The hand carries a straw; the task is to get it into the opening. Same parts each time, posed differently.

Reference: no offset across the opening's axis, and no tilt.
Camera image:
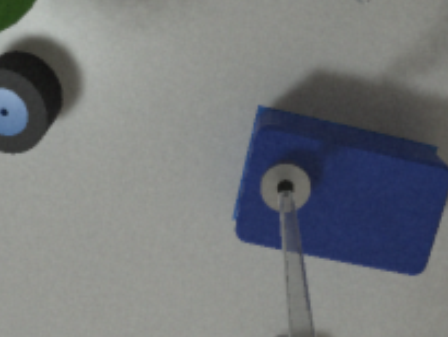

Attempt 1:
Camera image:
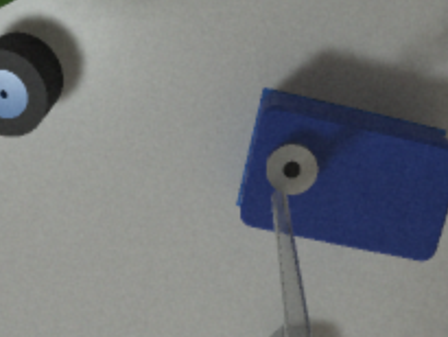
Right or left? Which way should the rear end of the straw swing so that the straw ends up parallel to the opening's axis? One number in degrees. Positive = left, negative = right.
+1.2

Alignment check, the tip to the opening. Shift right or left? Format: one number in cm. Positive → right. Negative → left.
+0.53

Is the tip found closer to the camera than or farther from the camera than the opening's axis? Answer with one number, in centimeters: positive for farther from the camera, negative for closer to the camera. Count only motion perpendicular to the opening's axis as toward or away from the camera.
+0.73

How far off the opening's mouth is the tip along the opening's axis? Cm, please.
Hard to tell from nearly end-on: about 0.00 to 1.80 cm. A look from the side would help.

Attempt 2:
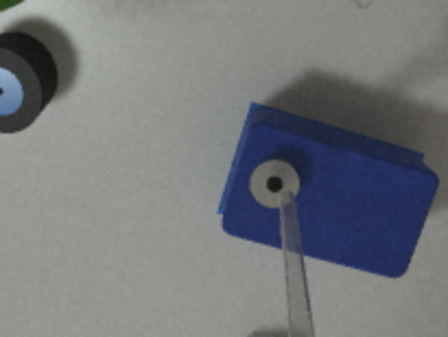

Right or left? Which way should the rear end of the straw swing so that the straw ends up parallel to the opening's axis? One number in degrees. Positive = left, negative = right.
-1.1

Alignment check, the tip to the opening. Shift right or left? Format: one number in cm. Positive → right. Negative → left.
-0.34

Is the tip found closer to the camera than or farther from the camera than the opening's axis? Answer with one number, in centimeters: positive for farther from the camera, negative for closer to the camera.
+0.10

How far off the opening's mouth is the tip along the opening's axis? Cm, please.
Hard to tell at this size: about 0.20 to 2.70 cm. A closer look would settle it.

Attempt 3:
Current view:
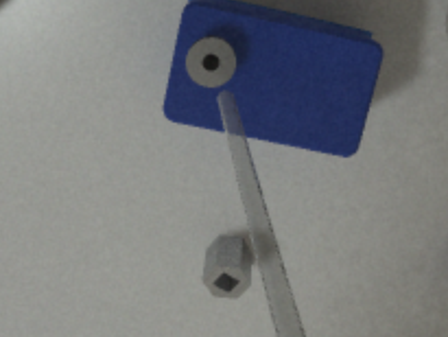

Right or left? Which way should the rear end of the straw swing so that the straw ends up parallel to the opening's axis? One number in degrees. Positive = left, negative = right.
+6.9

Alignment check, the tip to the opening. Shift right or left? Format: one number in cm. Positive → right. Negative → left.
-0.55

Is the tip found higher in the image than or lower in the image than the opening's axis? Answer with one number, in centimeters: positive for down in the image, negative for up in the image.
+0.74

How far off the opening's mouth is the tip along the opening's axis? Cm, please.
Hard to tell from nearly end-on: about 1.30 to 3.70 cm. A look from the side would help.

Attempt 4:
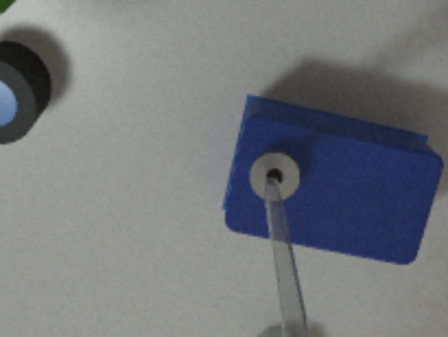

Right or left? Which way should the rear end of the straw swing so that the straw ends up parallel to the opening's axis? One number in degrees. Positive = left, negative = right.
+1.7

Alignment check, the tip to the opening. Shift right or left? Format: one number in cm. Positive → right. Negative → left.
+0.14

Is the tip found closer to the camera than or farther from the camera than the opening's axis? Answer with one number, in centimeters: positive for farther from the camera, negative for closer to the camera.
-0.06

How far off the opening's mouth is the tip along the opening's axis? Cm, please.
Hard to tell at this size: about 0.00 to 2.30 cm. A closer look would settle it.

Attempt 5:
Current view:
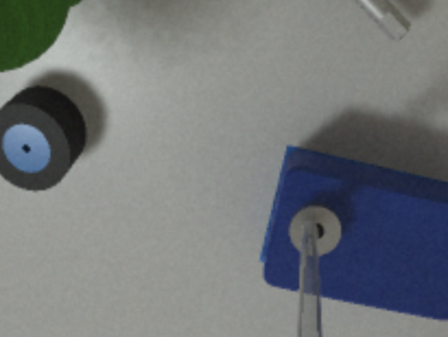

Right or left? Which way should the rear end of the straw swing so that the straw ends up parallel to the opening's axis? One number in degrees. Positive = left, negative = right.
-1.2

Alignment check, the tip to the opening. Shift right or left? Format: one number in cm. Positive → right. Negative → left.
+0.18

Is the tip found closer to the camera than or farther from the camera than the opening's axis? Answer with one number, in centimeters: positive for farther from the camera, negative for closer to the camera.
-0.16

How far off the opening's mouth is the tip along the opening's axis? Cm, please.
Hard to tell at this size: about 0.00 to 1.10 cm. A closer look would settle it.
